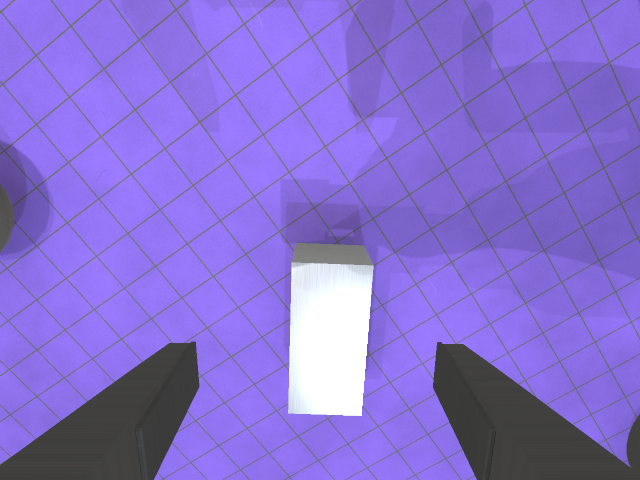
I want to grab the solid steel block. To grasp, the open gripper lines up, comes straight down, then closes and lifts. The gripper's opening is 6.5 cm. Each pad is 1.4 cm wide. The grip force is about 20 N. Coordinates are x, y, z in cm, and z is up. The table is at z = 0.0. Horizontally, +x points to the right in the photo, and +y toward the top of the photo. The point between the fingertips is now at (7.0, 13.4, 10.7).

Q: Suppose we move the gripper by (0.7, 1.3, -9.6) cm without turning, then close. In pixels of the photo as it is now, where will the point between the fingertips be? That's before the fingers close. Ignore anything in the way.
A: (330, 235)

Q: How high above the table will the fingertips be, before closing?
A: 1.1 cm

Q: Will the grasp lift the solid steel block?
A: No
